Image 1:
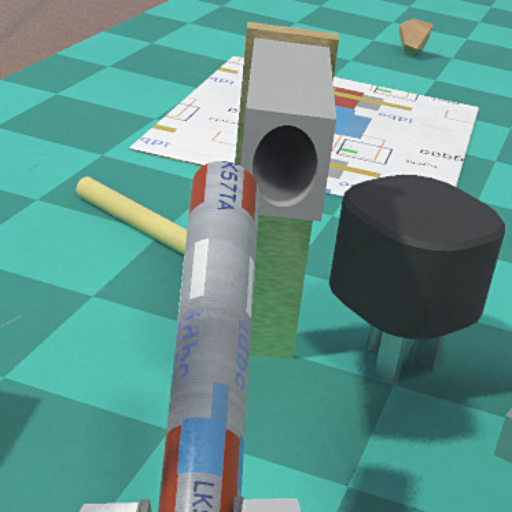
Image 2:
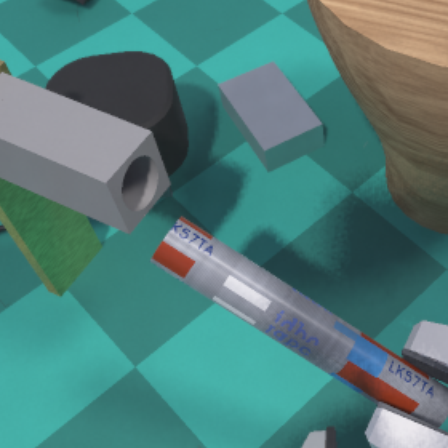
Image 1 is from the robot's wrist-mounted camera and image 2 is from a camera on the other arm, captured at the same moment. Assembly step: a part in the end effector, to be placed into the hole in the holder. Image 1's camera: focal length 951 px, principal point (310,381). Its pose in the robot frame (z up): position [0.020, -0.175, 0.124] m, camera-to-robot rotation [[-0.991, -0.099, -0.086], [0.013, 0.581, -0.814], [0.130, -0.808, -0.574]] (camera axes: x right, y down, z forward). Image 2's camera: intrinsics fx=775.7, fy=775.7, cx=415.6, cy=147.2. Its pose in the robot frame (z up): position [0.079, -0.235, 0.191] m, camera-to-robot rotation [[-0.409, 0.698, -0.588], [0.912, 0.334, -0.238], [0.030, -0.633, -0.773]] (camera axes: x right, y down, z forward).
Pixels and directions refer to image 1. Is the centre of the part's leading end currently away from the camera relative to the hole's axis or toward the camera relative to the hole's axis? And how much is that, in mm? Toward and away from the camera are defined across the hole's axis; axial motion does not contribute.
Toward, 0.6 mm
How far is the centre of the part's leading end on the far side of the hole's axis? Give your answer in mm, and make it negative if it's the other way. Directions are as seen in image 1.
-0.6
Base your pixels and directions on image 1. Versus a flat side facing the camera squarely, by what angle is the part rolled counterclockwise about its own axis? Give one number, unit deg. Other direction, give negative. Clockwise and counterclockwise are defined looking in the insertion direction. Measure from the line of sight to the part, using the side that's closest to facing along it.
9.1
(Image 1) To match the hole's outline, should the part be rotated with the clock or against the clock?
with
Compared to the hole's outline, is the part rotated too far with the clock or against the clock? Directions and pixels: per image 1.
against
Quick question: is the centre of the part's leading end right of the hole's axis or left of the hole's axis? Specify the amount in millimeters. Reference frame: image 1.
Left, 8.9 mm
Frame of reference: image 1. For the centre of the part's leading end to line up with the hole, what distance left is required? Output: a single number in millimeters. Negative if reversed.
-8.9
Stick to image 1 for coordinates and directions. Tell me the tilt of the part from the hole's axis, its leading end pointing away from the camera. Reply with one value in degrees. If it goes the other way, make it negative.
-26.4
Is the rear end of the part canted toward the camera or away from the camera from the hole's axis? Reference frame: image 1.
Away
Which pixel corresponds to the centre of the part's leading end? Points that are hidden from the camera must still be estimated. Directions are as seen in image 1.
(225,191)
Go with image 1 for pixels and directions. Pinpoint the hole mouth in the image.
(285,167)
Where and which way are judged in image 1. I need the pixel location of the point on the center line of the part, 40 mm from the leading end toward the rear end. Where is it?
(205,434)
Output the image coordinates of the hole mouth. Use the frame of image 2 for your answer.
(140,183)
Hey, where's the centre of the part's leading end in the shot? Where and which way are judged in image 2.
(166,239)
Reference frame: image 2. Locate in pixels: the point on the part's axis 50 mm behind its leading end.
(379,374)
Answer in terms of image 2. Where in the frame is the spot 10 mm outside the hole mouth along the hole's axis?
(181,201)
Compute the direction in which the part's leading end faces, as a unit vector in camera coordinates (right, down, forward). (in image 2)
[-0.81, -0.56, -0.14]
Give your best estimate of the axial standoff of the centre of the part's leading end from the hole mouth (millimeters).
12.7 mm
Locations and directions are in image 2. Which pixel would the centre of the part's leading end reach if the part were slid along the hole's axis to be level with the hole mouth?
(112,215)
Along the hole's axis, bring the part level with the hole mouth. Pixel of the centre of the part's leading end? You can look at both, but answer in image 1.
(230,158)
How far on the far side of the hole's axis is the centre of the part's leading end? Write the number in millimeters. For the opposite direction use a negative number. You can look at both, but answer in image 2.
-4.1
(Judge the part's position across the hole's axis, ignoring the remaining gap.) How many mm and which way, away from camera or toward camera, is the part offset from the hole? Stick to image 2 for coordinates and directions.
4.1 mm toward the camera.
